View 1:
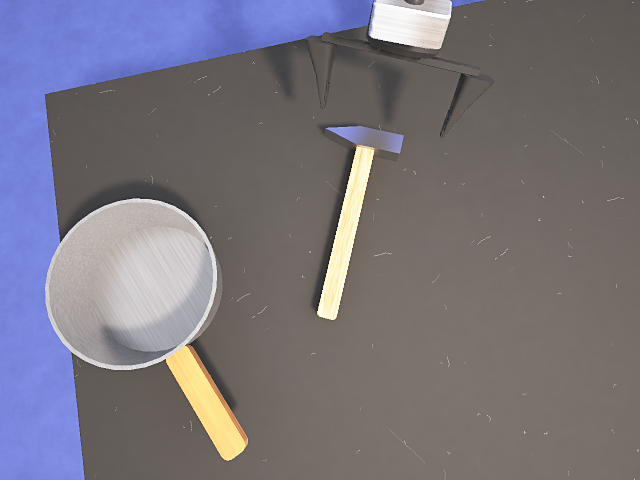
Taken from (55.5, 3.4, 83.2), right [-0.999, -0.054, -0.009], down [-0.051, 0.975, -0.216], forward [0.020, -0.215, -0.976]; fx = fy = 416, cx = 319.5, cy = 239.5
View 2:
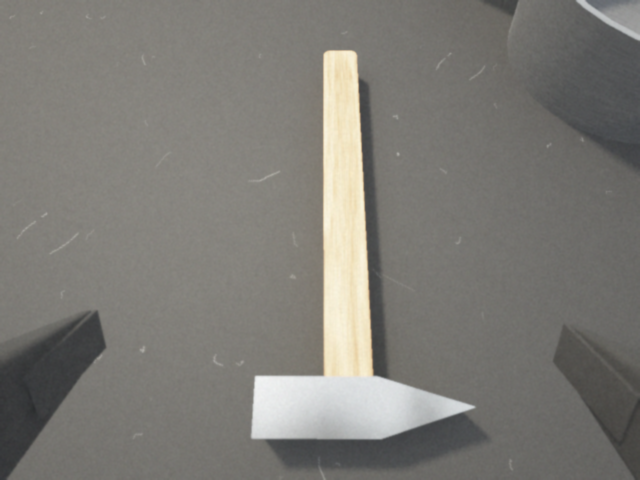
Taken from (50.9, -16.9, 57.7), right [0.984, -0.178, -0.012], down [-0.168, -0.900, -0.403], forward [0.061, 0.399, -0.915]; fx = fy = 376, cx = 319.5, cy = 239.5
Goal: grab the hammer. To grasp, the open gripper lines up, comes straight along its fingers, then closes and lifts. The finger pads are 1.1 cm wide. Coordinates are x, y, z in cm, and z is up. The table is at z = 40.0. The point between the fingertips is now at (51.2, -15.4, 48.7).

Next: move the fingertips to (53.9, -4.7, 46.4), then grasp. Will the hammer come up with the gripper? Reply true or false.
false

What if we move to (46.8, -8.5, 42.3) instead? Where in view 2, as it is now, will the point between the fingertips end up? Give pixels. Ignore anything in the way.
(203, 224)

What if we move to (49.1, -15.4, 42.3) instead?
(272, 373)
